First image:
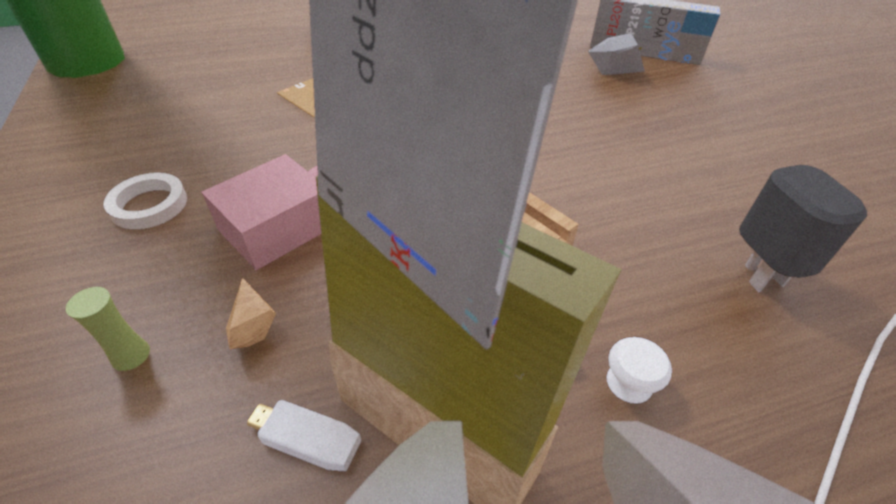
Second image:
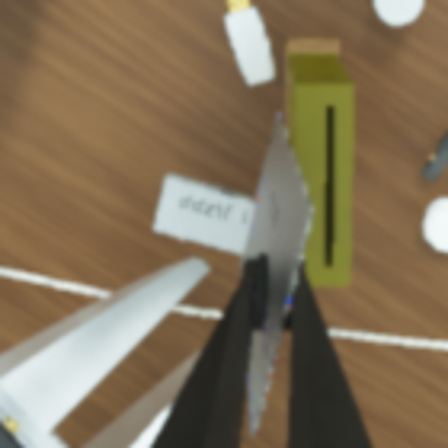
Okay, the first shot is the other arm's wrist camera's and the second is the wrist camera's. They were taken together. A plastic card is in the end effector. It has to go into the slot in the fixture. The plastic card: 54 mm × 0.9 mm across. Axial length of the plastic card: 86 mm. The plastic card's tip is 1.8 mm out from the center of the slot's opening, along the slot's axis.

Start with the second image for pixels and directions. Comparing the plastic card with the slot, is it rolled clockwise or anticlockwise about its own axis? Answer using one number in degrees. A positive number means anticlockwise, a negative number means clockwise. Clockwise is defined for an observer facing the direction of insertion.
-13.6
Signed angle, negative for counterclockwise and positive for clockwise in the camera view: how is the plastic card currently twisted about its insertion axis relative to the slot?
13.6°
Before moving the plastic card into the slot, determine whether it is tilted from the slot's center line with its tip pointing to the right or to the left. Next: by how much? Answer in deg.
3.3° left
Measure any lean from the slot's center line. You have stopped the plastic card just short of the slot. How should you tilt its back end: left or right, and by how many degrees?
Left, 3.3°
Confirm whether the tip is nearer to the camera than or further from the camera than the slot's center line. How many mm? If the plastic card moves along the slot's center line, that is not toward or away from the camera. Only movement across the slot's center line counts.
3 mm nearer
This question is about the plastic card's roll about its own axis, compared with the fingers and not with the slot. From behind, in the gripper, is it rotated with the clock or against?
with
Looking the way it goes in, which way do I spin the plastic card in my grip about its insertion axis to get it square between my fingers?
Counterclockwise
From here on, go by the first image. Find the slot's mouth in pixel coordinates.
(461, 215)
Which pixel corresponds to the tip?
(391, 259)
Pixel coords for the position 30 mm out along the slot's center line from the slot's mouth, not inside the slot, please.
(477, 85)
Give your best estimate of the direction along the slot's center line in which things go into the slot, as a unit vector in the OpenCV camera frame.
[-0.09, 0.76, 0.65]
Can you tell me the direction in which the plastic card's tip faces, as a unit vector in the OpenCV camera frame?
[-0.12, 0.78, 0.61]
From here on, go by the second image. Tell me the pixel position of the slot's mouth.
(329, 189)
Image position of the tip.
(259, 190)
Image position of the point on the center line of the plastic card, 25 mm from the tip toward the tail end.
(264, 219)
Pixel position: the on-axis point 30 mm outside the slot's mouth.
(339, 224)
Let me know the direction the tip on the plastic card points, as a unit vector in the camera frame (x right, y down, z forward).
[-0.11, -0.25, 0.96]
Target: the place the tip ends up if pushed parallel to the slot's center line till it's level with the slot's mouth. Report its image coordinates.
(259, 188)
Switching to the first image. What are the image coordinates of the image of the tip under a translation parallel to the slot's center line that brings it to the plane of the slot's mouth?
(390, 266)
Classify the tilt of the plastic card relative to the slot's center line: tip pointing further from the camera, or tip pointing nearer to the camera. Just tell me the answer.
nearer
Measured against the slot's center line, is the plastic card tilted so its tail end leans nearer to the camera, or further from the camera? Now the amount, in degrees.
2.8° further
